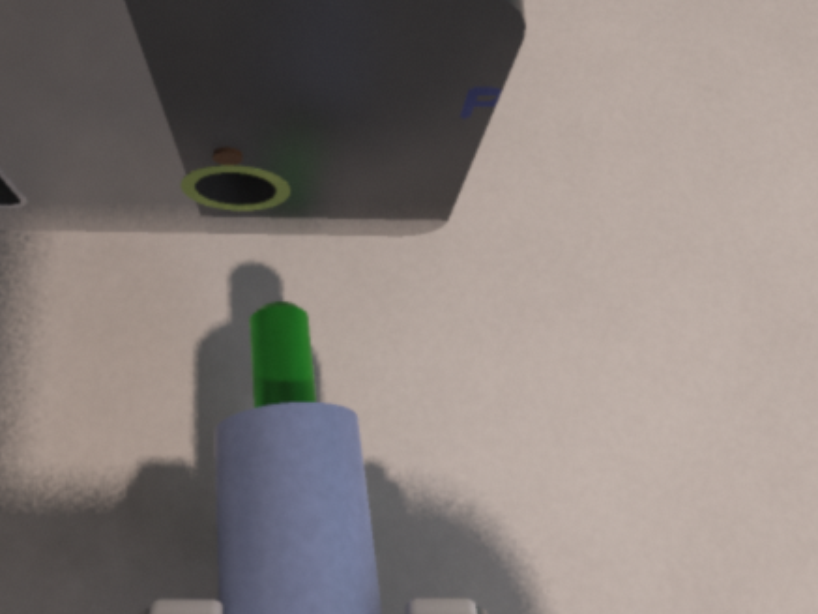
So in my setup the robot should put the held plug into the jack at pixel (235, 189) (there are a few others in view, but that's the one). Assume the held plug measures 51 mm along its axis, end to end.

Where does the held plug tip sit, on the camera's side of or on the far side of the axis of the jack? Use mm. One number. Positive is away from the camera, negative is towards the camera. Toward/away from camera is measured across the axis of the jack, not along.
17.2
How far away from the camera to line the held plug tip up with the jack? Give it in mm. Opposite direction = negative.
-17.2
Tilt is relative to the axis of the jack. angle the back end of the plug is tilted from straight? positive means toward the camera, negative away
+10°
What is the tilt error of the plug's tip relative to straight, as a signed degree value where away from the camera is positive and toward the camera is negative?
+10°
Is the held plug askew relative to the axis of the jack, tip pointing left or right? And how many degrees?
Left, 6°
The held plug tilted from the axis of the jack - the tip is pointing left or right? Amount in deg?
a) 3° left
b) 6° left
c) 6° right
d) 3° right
b
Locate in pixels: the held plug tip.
(278, 310)
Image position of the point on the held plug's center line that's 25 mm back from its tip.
(300, 605)
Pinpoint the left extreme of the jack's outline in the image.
(194, 187)
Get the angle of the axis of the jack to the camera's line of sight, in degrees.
66°
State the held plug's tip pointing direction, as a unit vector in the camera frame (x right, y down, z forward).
[-0.12, -0.85, 0.52]
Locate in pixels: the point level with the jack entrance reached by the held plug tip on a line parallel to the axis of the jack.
(279, 264)
